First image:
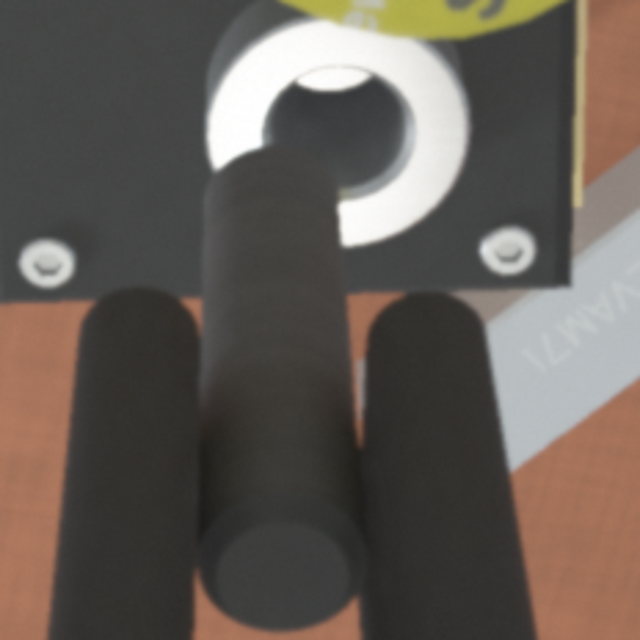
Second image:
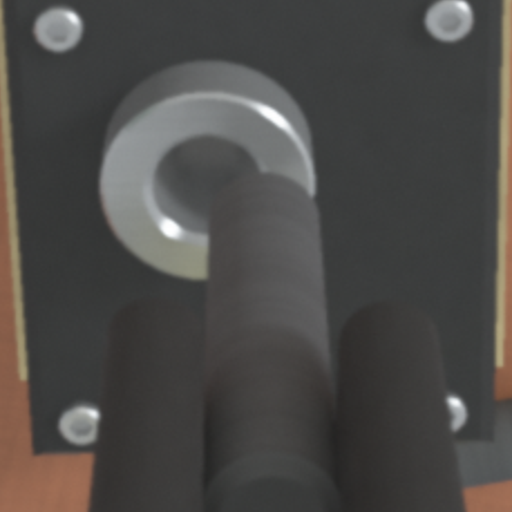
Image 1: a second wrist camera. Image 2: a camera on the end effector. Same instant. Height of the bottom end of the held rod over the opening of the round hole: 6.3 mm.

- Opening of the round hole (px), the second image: [207, 190]
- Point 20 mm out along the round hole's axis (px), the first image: [350, 288]

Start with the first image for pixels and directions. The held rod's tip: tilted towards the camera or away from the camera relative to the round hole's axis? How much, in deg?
0°
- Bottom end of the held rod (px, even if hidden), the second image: [263, 213]
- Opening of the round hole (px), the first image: [338, 134]

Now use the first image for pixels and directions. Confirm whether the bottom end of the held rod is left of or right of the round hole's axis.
Left

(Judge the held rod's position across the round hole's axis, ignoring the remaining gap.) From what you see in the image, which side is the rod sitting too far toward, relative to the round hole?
The left
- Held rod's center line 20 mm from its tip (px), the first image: [276, 361]
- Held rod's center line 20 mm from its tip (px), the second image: [266, 347]
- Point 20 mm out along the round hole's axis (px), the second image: [204, 316]
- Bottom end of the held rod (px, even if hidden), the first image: [272, 195]
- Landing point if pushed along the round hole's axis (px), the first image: [270, 150]

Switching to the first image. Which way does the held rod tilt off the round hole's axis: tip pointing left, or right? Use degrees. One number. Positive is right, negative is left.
0

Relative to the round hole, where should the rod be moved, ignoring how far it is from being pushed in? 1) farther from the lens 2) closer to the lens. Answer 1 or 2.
2
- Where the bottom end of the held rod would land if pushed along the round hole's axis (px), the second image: [262, 177]
